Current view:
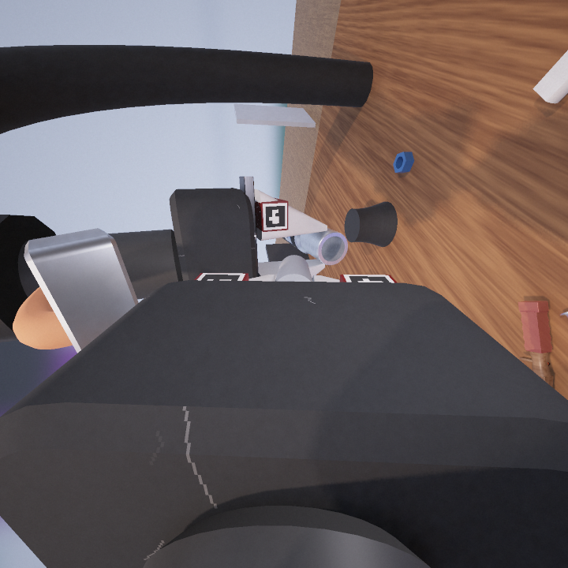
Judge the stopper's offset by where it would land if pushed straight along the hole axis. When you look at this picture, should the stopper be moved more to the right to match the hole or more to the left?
right

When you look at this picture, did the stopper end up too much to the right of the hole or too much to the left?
left

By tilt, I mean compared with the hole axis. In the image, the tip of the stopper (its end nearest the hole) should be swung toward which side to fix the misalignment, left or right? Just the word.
left

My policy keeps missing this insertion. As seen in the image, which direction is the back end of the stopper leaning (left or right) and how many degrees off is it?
Left, 21 degrees

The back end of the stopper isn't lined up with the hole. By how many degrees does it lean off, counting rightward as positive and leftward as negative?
-21°
